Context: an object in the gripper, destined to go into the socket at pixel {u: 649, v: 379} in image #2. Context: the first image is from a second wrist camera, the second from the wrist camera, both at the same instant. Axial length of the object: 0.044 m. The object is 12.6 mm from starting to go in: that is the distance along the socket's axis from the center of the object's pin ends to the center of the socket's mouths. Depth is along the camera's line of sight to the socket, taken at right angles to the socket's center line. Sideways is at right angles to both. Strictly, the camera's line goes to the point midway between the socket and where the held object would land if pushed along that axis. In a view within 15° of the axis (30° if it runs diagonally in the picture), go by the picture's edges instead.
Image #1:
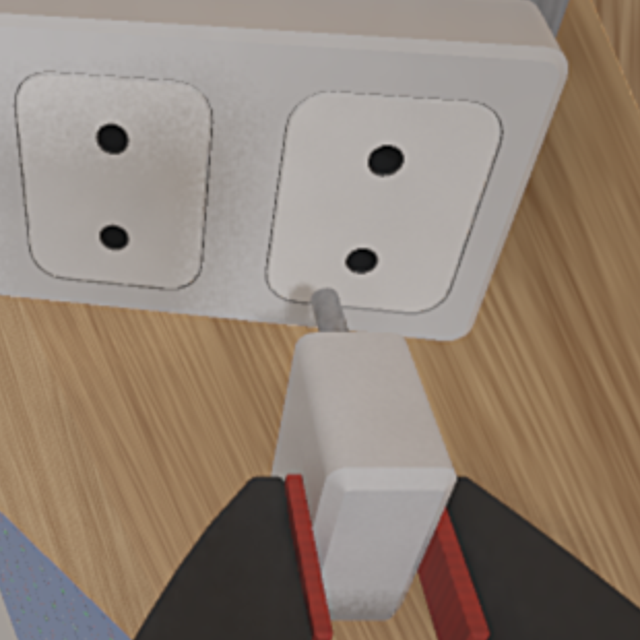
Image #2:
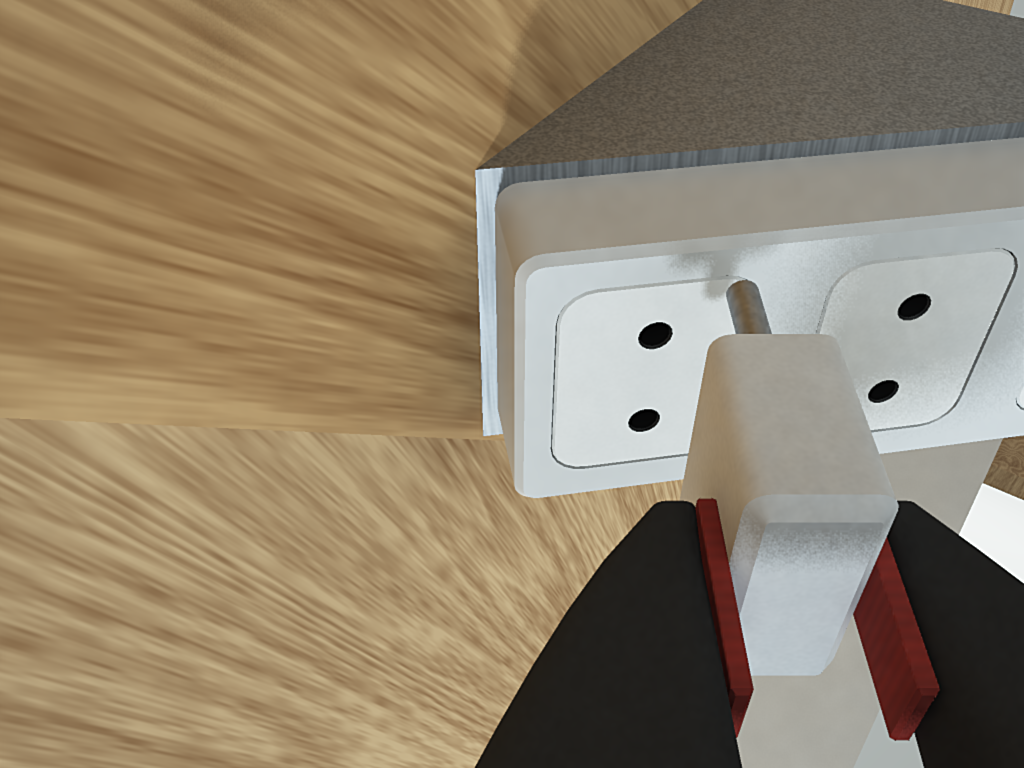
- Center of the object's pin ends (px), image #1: (314, 340)
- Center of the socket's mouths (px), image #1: (373, 213)
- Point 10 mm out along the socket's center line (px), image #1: (376, 248)
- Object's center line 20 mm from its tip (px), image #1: (336, 427)
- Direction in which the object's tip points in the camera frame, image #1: [0.00, -0.69, 0.72]
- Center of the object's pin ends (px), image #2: (730, 343)
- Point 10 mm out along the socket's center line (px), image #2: (666, 423)
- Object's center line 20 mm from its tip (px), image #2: (756, 446)
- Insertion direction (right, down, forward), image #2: [-0.16, -0.68, 0.72]
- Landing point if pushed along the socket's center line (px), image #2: (703, 289)
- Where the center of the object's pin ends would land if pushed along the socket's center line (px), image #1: (314, 295)

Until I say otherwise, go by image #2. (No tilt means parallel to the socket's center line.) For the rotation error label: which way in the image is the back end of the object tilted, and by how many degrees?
Left, 9°

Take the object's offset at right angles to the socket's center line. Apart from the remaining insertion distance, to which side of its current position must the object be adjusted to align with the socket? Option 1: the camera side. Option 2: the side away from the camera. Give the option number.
2

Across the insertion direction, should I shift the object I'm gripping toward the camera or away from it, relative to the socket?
I should shift it away from the camera.

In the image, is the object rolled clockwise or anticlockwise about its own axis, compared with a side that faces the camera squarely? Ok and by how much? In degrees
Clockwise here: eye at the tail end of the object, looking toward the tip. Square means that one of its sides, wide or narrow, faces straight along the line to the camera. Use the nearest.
19 degrees clockwise

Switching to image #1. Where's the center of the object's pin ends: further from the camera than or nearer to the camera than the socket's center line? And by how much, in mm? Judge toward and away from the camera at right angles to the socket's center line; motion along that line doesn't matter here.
16 mm further

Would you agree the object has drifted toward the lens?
No
